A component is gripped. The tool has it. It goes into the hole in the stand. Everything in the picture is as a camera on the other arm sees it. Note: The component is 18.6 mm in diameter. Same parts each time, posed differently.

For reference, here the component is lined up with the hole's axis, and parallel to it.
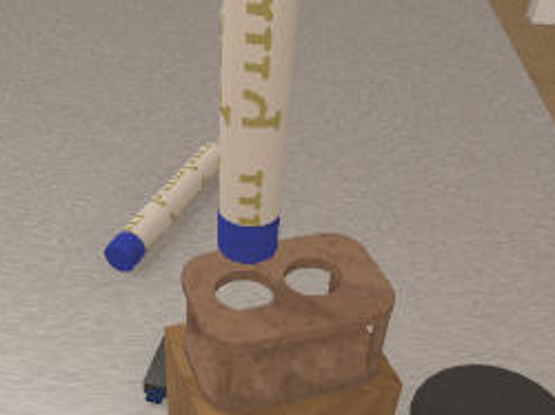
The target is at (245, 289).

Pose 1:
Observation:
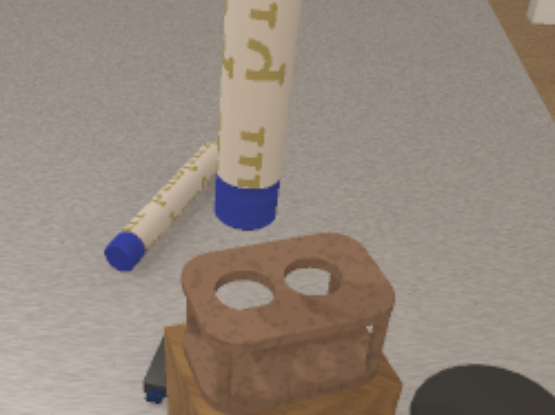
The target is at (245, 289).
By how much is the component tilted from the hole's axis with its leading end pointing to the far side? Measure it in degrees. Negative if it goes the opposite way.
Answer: -2
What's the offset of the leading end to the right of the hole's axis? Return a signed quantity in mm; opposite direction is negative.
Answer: -1.2
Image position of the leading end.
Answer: (245, 214)
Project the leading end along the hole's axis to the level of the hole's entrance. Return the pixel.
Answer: (241, 287)
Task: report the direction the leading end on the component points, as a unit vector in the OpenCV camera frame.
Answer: [-0.10, 0.70, 0.70]
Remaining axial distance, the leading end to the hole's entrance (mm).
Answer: 28.3 mm

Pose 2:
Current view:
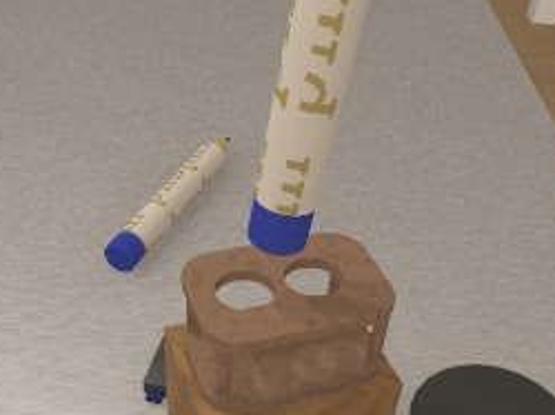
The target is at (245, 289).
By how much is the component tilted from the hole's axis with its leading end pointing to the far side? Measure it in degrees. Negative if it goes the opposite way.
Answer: -5
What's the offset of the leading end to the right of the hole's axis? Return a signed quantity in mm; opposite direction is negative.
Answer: 8.8
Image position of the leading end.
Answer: (276, 240)
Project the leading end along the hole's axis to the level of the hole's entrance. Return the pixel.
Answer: (272, 289)
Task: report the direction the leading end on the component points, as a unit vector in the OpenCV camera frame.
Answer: [-0.18, 0.73, 0.66]
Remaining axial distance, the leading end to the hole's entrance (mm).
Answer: 19.6 mm

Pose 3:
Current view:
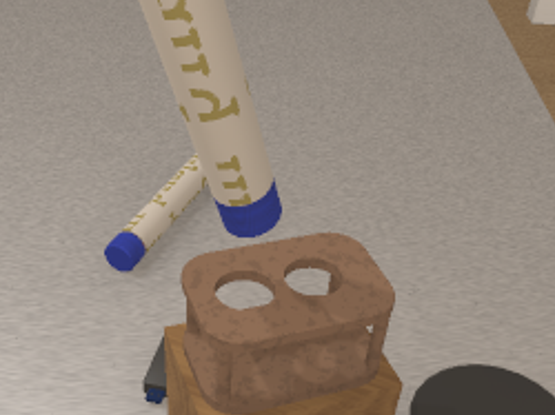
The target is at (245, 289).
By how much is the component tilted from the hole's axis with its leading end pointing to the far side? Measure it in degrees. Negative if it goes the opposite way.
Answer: 12
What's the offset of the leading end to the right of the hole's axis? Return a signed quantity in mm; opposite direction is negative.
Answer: 1.2
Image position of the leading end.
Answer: (252, 216)
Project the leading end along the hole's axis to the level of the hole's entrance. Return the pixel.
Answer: (249, 281)
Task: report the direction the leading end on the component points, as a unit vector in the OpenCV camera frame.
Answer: [0.21, 0.51, 0.84]
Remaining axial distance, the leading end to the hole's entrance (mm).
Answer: 25.6 mm

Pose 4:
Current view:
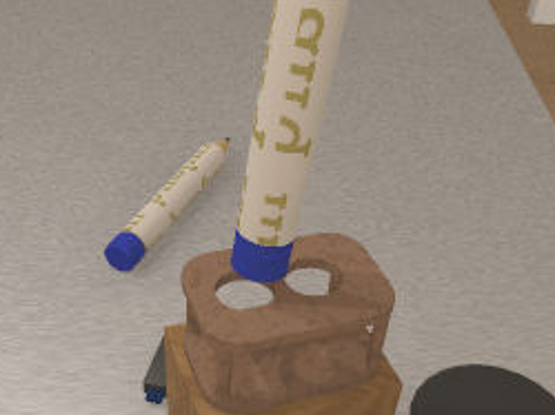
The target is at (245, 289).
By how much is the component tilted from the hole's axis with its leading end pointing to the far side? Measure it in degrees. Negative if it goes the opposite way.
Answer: -4
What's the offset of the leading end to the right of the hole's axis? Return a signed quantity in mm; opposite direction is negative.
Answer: 4.0
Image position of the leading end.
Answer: (258, 267)
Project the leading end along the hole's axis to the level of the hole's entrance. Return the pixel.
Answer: (257, 282)
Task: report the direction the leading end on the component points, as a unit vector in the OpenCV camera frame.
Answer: [-0.17, 0.72, 0.67]
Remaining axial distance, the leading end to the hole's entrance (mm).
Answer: 6.1 mm

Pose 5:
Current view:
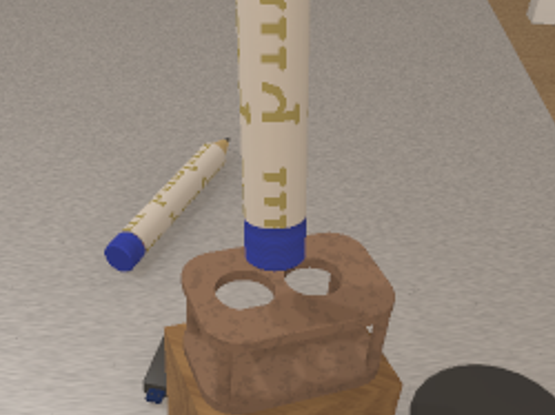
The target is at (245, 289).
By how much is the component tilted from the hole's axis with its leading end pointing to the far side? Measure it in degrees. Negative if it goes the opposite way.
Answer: -9
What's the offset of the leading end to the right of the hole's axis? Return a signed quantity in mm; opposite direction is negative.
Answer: 8.9
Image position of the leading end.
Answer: (275, 257)
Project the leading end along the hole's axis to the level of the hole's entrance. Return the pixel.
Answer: (271, 298)
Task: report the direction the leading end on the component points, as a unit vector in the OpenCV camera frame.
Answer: [0.01, 0.79, 0.62]
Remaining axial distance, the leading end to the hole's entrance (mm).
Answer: 16.7 mm

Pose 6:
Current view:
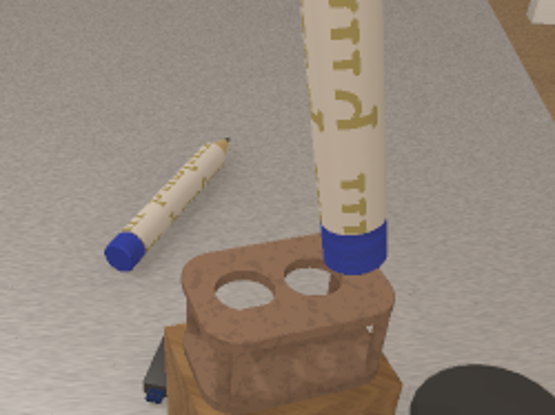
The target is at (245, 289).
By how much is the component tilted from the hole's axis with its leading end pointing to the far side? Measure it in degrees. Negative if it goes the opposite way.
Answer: 0
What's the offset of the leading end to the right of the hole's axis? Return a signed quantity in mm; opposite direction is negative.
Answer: 32.6
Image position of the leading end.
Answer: (355, 257)
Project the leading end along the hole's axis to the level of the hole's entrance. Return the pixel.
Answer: (343, 323)
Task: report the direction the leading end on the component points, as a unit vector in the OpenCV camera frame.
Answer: [0.12, 0.70, 0.71]
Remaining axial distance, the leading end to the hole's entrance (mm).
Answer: 26.0 mm

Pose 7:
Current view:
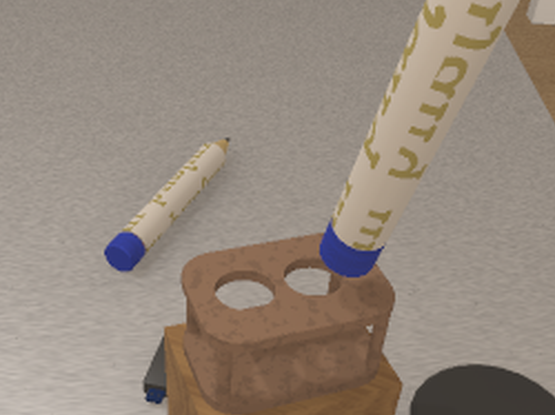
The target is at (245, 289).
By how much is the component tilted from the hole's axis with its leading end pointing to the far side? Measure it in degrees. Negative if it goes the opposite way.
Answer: 13
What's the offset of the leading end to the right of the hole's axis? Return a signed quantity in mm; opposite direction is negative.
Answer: 31.3
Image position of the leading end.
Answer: (346, 255)
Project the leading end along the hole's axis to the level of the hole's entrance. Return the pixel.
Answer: (341, 285)
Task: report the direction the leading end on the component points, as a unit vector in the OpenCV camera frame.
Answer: [-0.22, 0.48, 0.85]
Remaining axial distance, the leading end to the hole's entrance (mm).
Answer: 12.4 mm
